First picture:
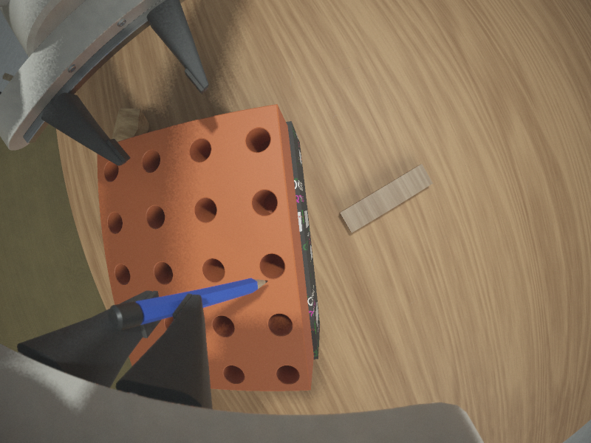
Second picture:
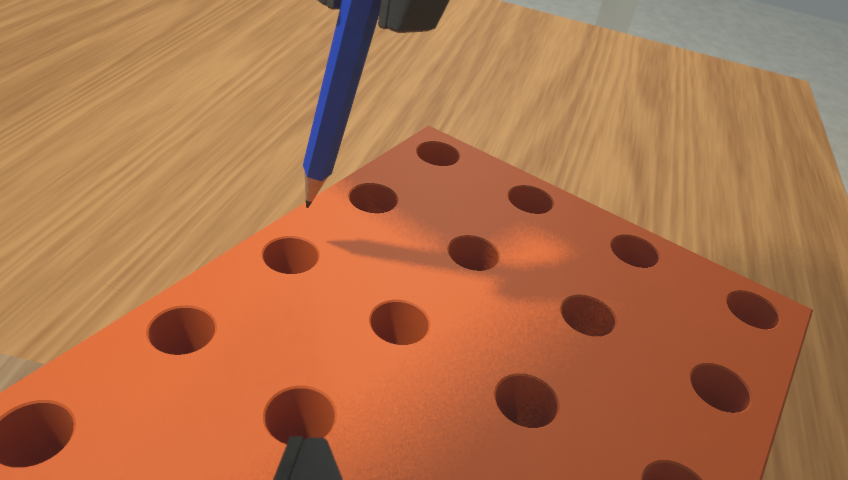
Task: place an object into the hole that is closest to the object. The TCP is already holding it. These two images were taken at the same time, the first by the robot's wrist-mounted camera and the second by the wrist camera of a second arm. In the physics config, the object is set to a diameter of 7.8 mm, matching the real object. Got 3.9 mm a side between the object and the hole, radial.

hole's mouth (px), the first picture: [272, 266]
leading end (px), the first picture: [267, 281]
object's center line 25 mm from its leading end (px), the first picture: [243, 287]
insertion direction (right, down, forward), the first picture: [0.09, -0.04, 0.99]
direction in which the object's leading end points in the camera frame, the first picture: [0.38, 0.07, 0.92]
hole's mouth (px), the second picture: [290, 254]
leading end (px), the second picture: [307, 206]
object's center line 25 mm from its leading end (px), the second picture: [322, 149]
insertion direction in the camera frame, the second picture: [-0.15, 0.76, 0.63]
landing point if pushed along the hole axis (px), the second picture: [305, 246]
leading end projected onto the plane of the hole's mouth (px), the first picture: [272, 274]
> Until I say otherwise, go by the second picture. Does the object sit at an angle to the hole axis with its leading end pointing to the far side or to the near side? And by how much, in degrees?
16.5° to the far side
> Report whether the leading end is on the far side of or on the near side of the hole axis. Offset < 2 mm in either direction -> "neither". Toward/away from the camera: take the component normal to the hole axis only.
far side
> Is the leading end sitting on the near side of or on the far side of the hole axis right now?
far side
